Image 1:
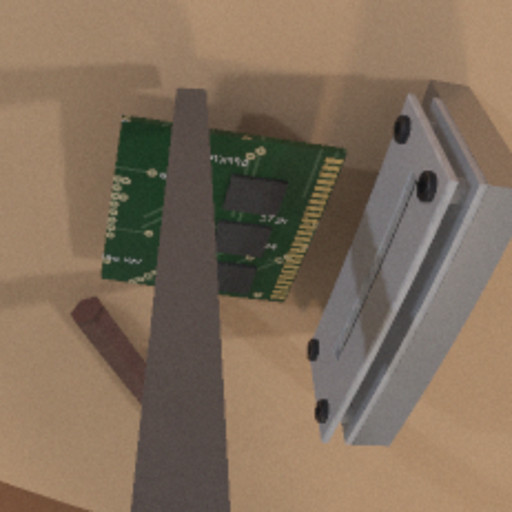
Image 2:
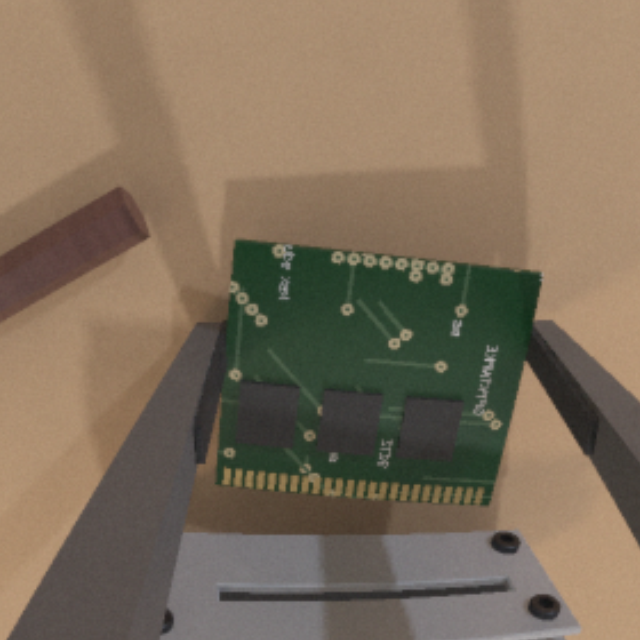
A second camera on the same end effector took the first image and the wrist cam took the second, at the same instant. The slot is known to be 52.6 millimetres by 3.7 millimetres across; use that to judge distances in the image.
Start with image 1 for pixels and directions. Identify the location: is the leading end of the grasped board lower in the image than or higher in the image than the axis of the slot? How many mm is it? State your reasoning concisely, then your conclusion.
Leading end at (313, 233), slot at (371, 276)
Gap along the axis ≈ 10.5 mm
Pushed straight in, it lands at (357, 239)
Its miss has a component of 35.7 px up in the image
Scale that way ≈ 4.55 px/mm
Offset = 35.7 / 4.55 = 7.8 mm
So: higher, 7.8 mm
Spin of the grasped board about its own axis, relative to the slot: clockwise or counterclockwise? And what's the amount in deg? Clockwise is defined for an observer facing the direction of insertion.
clockwise, 8 degrees
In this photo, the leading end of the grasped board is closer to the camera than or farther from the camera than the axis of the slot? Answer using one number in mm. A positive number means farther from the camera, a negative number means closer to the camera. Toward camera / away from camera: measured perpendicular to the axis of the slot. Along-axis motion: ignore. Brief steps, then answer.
Image 1: leading end at (313, 233), slot at (371, 276)
Image 2: leading end at (354, 496), slot at (371, 591)
Let g be the gap along the axis, d the offset away from image 1's camera, and s the offset downward in image 1
s ≈ -7.8 mm
In image 1 it looks 14.0 mm out along the axis: 0.94 g + 0.35 d + 0.01 s = 14.0
In image 2 it looks -6.7 mm across the axis (right is positive): -0.87 d - 0.5 s = -6.7
Solving: g = 10.4 mm, d = 12.2 mm
So: +12.2
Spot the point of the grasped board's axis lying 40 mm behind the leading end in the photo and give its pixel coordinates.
(134, 209)
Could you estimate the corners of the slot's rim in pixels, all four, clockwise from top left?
(411, 170), (415, 181), (335, 363), (333, 351)
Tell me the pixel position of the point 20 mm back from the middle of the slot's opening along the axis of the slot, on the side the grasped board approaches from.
(279, 266)
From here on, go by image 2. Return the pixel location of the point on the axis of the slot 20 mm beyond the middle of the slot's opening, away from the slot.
(391, 498)
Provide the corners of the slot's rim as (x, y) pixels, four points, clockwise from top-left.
(218, 584), (506, 576), (513, 589), (219, 598)
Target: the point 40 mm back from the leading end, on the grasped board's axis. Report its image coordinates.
(388, 288)
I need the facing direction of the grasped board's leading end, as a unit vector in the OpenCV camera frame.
[-0.11, 0.96, 0.27]
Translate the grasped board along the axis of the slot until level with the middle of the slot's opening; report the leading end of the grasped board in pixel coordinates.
(346, 541)
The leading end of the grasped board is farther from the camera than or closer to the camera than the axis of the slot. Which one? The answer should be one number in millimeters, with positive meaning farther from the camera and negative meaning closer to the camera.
+13.1
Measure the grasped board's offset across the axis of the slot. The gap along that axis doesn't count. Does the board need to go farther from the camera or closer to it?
Closer to the camera, by 13.1 mm.
